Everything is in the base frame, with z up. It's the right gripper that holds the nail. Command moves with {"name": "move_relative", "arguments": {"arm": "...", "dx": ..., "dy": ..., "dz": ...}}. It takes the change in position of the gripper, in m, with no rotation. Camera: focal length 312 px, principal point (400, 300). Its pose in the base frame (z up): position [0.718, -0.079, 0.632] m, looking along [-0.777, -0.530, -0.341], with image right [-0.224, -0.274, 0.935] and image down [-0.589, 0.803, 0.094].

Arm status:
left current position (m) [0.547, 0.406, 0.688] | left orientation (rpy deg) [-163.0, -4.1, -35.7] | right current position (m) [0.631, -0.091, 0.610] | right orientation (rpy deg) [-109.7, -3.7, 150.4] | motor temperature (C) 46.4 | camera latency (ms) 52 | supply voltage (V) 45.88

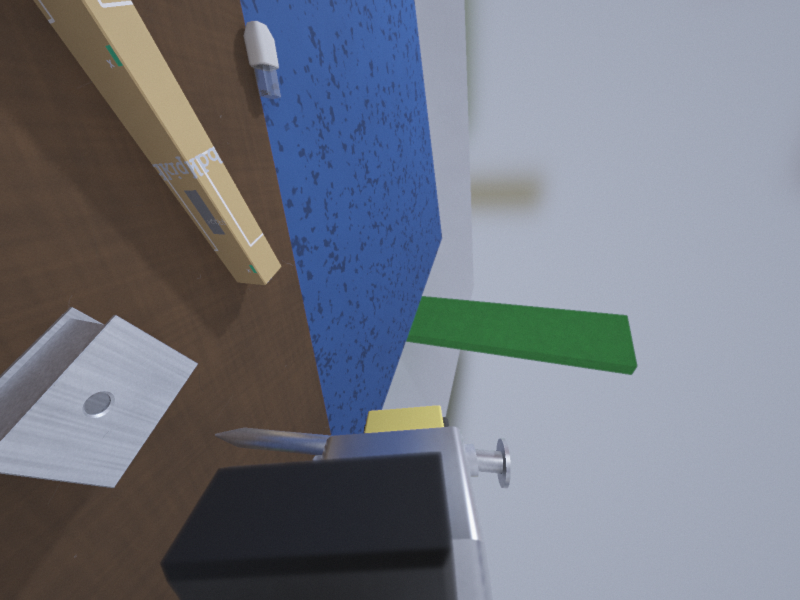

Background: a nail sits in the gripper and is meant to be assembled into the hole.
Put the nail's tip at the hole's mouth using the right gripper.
{"name": "move_relative", "arguments": {"arm": "right", "dx": -0.004, "dy": 0.002, "dz": -0.056}}
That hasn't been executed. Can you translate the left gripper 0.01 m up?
{"name": "move_relative", "arguments": {"arm": "left", "dx": 0.000, "dy": 0.000, "dz": 0.010}}
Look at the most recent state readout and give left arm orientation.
[-163.0, -4.1, -35.7]
